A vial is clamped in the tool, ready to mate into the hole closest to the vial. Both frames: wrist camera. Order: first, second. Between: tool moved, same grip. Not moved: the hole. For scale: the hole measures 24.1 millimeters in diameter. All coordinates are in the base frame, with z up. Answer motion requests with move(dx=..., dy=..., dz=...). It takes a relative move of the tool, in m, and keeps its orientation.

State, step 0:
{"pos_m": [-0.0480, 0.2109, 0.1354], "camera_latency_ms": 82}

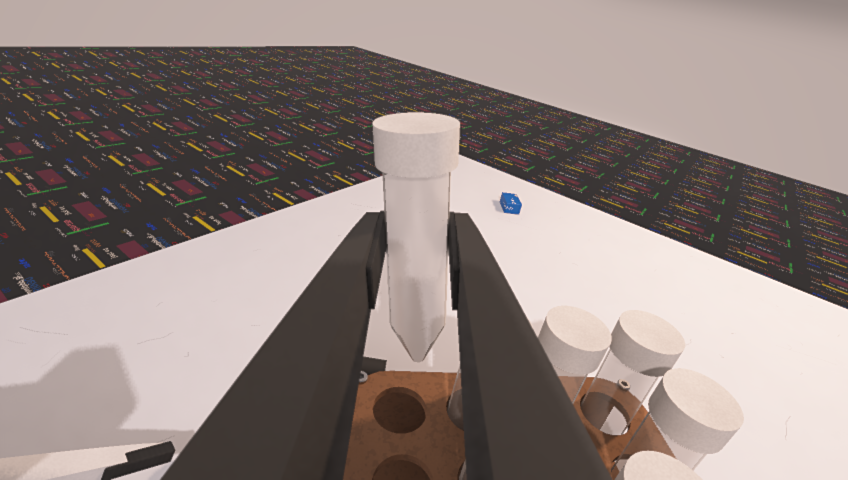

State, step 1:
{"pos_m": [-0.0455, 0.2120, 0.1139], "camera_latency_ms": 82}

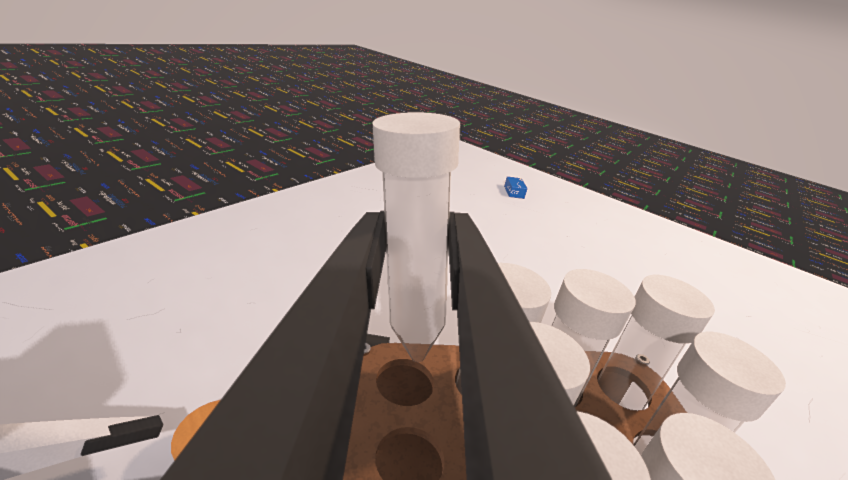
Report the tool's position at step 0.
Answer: [-0.0480, 0.2109, 0.1354]

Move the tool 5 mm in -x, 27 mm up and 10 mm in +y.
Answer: move(dx=-0.0050, dy=0.0100, dz=0.0270)
